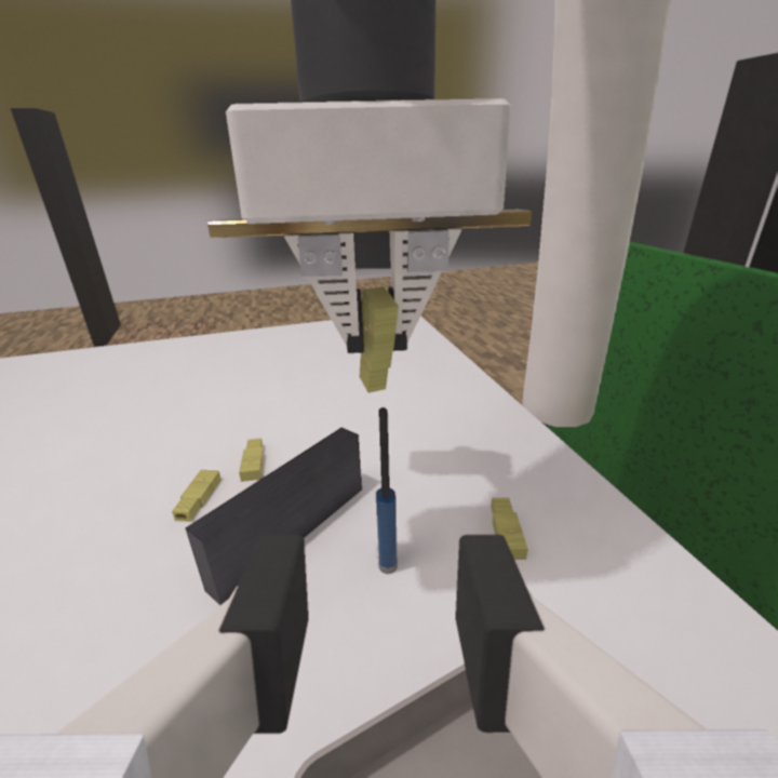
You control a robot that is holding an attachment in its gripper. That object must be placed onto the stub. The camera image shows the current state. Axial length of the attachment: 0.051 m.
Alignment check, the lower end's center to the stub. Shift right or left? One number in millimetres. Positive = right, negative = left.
5.2
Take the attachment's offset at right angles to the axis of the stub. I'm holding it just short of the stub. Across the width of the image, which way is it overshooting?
To the left.
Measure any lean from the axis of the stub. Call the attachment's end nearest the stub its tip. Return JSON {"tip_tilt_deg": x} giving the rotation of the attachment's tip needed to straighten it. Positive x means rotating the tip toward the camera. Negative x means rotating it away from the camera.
{"tip_tilt_deg": 14.8}
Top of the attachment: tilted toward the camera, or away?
Toward
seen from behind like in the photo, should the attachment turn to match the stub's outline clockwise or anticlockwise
clockwise
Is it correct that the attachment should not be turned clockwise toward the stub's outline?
No
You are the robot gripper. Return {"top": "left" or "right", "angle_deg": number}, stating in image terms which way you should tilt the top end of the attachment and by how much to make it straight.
{"top": "left", "angle_deg": 6.0}
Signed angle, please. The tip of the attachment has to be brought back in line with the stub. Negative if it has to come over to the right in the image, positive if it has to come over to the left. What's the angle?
-6.0°
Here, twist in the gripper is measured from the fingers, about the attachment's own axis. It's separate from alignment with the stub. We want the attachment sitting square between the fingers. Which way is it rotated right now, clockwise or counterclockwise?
Right now it's rotated counterclockwise, by 17.9°.
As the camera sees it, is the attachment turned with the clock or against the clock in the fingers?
against
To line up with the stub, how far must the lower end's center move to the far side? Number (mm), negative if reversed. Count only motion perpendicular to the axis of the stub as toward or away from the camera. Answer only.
7.8
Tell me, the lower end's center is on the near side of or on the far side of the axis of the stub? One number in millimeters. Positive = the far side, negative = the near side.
-7.8
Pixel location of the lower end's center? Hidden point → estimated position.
[372, 383]
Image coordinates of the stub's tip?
[383, 409]
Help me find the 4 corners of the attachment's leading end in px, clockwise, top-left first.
[358, 376], [376, 372], [386, 389], [367, 393]
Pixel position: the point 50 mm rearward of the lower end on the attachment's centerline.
[380, 299]
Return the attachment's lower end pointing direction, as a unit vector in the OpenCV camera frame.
[-0.09, 0.74, 0.67]
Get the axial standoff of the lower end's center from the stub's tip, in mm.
20.8 mm
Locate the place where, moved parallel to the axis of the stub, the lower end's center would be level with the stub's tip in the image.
[373, 417]
